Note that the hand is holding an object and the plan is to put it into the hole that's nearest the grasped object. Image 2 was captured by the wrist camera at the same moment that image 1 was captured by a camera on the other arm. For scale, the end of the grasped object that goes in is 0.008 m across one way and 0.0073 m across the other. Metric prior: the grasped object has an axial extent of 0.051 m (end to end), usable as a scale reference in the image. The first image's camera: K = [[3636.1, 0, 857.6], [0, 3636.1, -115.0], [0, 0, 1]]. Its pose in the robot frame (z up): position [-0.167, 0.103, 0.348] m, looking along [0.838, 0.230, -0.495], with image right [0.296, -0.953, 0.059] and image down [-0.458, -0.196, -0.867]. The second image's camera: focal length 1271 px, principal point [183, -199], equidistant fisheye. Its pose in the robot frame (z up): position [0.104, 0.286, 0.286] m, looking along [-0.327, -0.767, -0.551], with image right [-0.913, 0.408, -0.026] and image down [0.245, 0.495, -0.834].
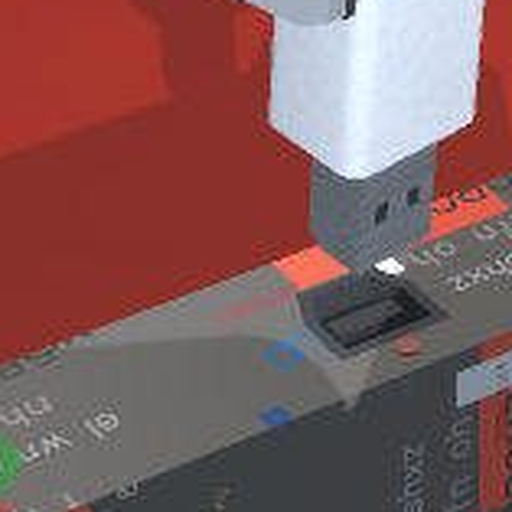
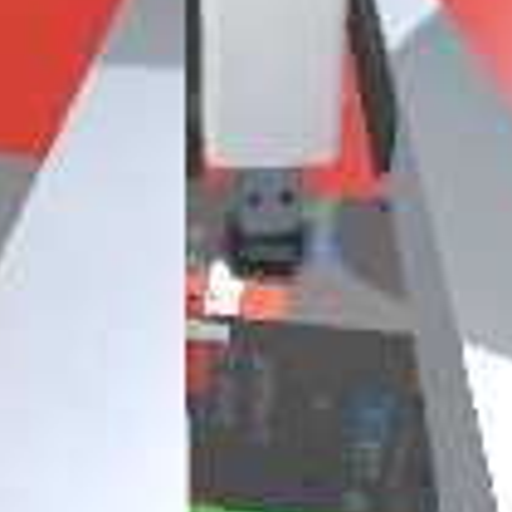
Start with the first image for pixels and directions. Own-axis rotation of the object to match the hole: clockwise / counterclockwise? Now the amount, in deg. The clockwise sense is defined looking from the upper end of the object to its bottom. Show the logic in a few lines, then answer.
Across its bottom, its midline runs from [327, 256] to [399, 217]
Matched to the hole, that would run from [322, 251] to [404, 221]
So it's rolled about 10° counterclockwise
So: clockwise, 10 deg

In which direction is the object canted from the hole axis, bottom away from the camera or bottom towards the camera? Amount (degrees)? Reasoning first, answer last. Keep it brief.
If it were straight, the object would be seen about 55° from end-on
It's seen about 51° from end-on
Its upper end leans 55 - 51 = 4° towards the camera, so its bottom points away from the camera
So: away, 4 deg
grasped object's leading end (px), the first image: [363, 236]
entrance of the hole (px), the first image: [365, 309]
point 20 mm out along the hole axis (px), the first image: [363, 110]
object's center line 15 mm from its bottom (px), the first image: [373, 92]
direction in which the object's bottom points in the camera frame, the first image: [-0.13, 0.83, 0.55]
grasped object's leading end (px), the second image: [267, 210]
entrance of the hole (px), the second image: [266, 248]
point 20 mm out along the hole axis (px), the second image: [270, 136]
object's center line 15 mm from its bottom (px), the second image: [270, 113]
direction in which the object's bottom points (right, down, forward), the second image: [0.02, 0.88, 0.47]
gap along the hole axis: 7.4 mm
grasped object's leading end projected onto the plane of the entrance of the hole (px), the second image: [266, 249]
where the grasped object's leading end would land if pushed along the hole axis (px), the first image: [364, 308]

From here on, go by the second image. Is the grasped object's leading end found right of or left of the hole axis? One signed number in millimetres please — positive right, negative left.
0.0

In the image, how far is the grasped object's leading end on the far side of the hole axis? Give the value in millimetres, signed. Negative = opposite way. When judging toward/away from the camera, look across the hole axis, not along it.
-0.2
